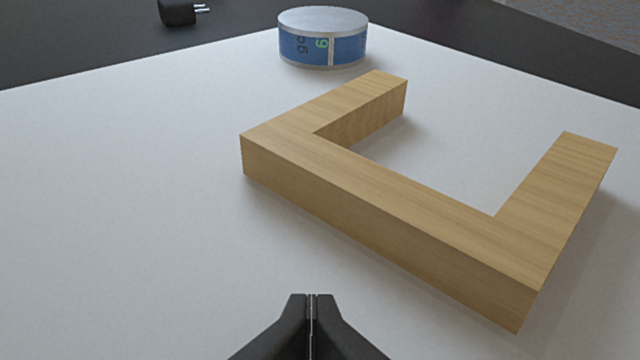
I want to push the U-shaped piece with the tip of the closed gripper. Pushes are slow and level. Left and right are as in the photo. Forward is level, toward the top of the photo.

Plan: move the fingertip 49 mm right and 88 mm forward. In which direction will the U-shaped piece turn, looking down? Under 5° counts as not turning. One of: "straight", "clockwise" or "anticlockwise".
straight

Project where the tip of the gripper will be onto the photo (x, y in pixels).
[403, 180]

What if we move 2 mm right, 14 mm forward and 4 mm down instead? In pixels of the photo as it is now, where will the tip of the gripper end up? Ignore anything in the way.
[315, 294]

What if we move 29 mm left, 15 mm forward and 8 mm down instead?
[241, 297]
